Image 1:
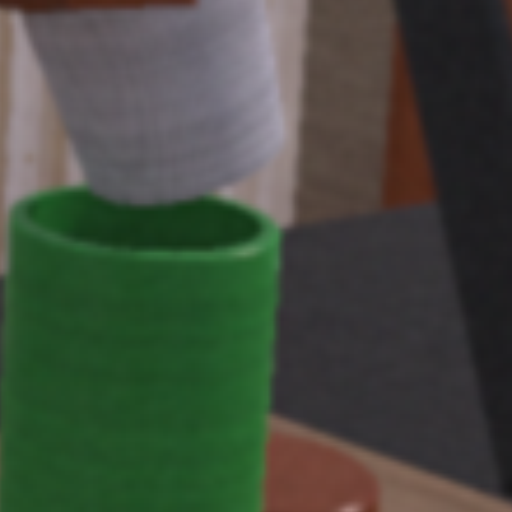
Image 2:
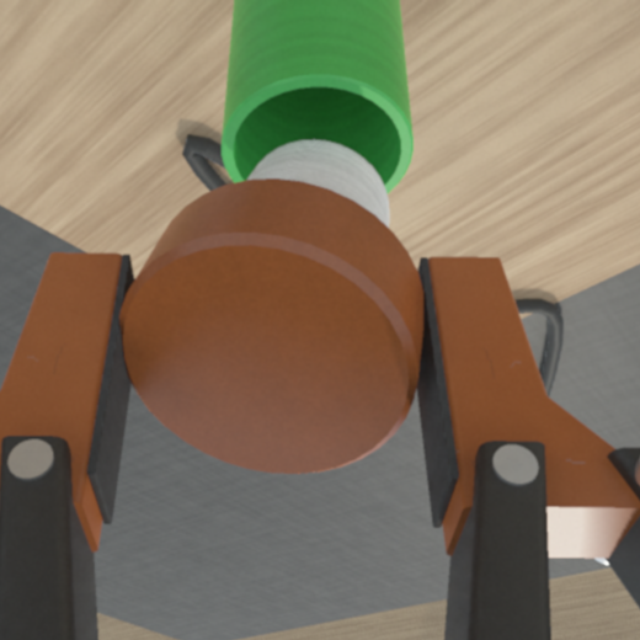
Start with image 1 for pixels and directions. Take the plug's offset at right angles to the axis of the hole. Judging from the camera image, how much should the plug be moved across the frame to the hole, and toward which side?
4 mm toward the left
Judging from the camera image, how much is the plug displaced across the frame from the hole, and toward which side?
4 mm toward the right
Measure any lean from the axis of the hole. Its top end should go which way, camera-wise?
Away from the camera.
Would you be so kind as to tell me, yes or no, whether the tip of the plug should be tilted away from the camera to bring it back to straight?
No
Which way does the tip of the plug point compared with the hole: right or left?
Right
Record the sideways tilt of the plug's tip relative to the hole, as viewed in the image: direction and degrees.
Right, 17°
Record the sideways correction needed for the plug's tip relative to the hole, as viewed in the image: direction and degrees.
Left, 17°
